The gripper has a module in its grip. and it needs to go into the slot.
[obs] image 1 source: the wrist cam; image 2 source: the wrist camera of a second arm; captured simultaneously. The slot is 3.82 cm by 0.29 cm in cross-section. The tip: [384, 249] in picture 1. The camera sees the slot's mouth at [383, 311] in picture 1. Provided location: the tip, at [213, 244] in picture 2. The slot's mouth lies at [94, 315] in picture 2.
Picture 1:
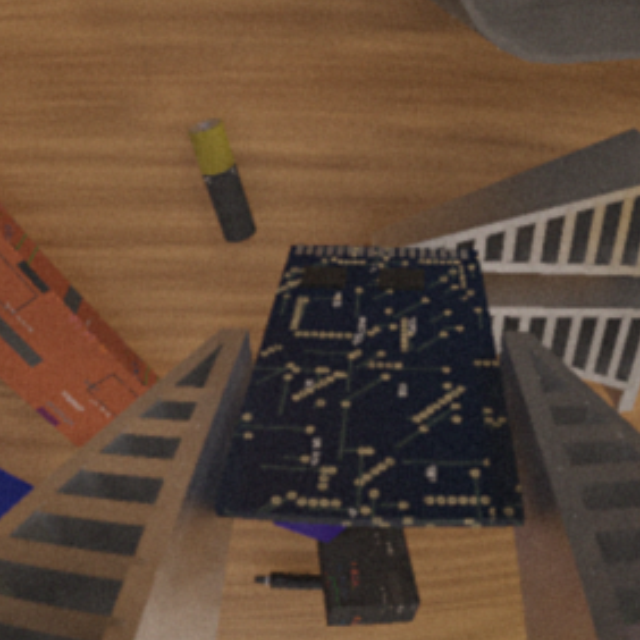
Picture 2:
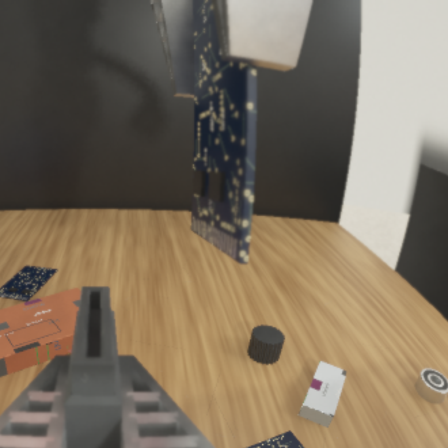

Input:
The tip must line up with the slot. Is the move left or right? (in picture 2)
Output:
Left
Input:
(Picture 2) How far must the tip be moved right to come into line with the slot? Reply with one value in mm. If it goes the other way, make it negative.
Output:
-26.1
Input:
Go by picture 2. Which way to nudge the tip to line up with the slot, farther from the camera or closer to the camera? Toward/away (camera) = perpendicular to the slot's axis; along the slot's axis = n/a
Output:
Closer
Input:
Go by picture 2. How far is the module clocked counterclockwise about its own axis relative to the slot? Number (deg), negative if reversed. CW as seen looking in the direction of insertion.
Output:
1
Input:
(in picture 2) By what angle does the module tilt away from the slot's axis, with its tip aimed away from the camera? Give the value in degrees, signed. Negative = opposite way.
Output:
-1
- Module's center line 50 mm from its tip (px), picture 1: [373, 430]
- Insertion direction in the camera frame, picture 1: [-0.01, -0.50, 0.87]
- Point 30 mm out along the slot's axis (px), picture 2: [93, 181]
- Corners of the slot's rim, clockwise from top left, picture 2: [90, 288], [100, 288], [101, 355], [85, 355]
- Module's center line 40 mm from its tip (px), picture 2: [219, 64]
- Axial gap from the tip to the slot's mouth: 16.9 mm
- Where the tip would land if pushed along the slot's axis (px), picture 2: [207, 314]
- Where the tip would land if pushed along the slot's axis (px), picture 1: [384, 212]
